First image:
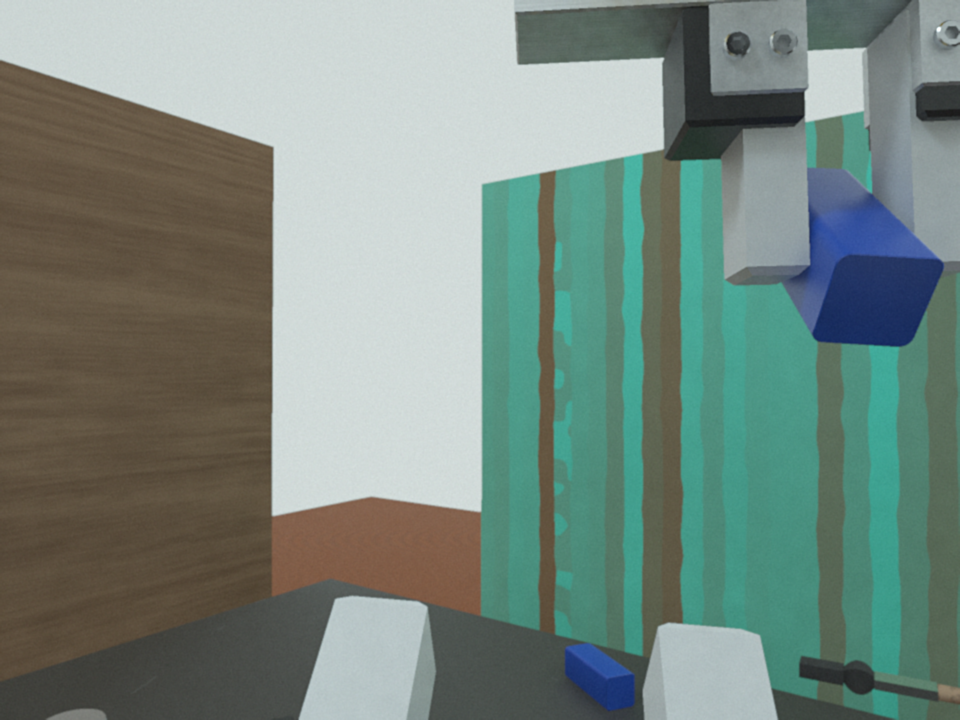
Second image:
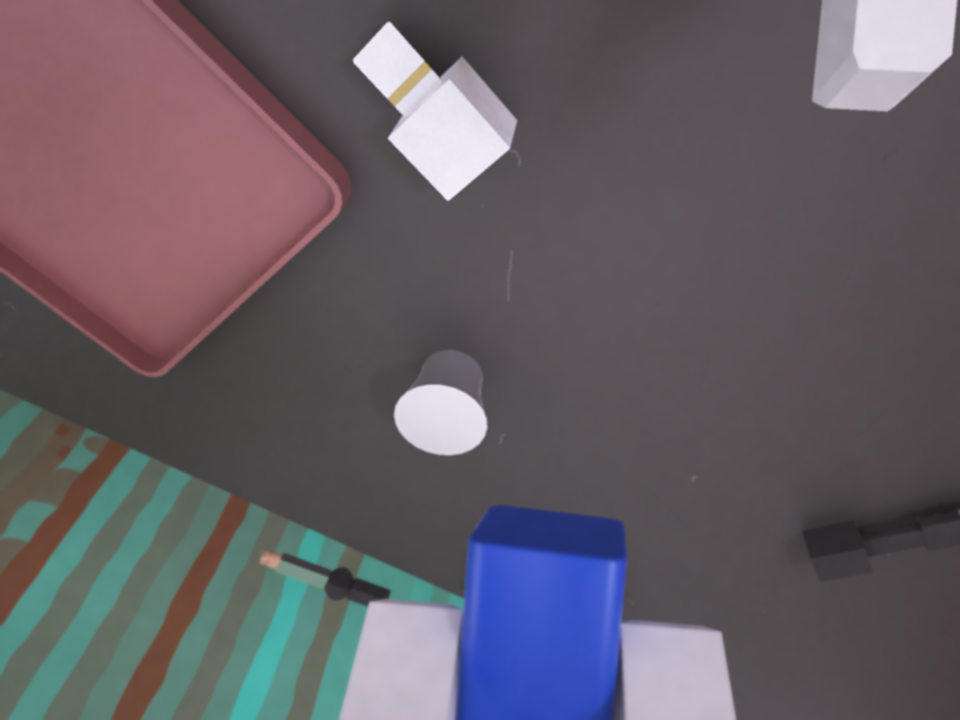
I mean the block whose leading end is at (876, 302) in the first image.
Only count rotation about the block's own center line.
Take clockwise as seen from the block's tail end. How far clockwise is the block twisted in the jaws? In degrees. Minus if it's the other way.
-4
